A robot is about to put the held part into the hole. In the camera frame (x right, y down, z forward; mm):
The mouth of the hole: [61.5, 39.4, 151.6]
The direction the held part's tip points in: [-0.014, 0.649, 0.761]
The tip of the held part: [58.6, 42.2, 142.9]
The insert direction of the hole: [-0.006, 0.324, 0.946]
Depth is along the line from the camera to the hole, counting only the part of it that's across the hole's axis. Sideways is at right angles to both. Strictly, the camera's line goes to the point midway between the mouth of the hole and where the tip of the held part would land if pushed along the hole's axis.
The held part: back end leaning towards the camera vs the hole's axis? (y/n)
No

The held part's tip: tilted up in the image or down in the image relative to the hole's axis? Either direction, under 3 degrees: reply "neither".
Down

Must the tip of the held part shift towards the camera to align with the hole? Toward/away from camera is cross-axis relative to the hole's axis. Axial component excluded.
No

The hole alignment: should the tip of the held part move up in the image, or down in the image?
Up
